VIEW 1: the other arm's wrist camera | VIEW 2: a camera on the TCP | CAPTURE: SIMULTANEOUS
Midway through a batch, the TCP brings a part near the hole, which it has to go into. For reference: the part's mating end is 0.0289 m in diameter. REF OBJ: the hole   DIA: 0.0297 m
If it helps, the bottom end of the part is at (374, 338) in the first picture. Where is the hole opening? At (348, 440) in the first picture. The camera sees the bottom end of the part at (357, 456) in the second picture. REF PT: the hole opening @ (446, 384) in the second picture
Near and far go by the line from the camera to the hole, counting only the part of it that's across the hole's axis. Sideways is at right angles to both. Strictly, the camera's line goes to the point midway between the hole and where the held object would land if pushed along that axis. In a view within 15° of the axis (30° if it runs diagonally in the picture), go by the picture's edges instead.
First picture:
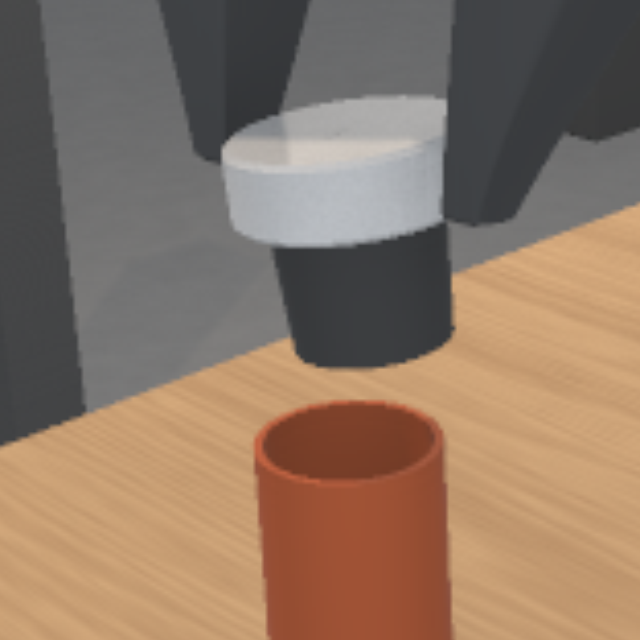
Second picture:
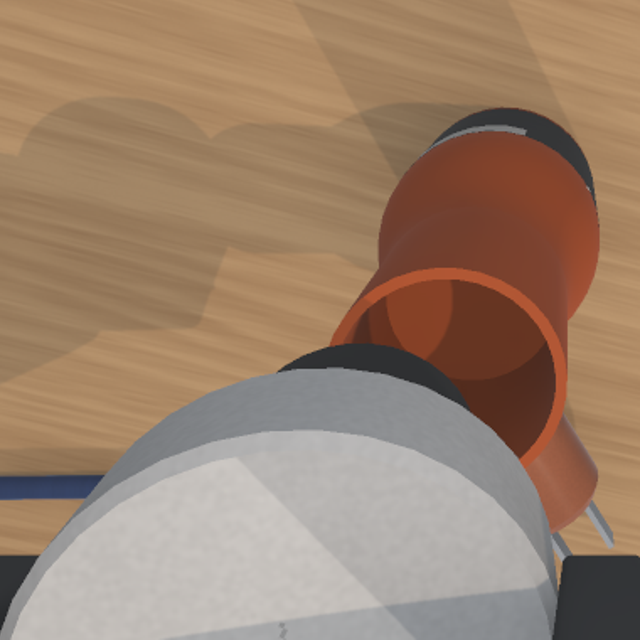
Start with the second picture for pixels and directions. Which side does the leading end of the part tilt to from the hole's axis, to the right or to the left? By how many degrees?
5° left

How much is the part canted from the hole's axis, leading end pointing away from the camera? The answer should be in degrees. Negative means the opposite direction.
+2

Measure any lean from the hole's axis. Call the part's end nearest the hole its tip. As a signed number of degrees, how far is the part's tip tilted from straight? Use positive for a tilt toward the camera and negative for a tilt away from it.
-2°

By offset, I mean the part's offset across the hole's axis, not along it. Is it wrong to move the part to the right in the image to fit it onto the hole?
No
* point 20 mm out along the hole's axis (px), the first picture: (341, 332)
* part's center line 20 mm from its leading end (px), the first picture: (357, 223)
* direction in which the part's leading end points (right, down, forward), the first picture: [0.15, 0.94, 0.30]
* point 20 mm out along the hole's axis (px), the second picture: (422, 458)
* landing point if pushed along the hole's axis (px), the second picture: (393, 380)
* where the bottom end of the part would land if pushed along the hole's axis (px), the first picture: (380, 451)

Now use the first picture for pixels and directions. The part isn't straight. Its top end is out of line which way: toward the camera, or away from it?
away
